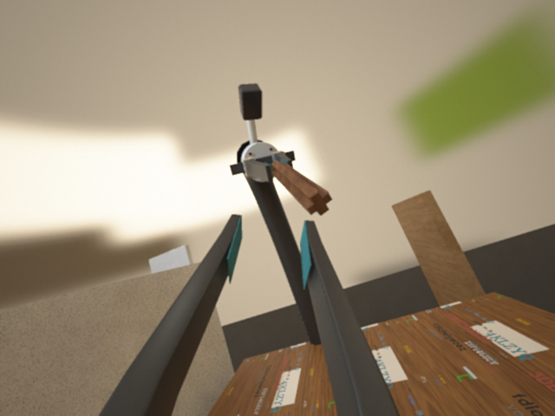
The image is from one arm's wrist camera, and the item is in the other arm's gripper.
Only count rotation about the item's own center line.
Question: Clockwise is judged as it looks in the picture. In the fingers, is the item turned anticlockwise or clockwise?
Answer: anticlockwise

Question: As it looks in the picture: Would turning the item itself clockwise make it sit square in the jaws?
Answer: yes
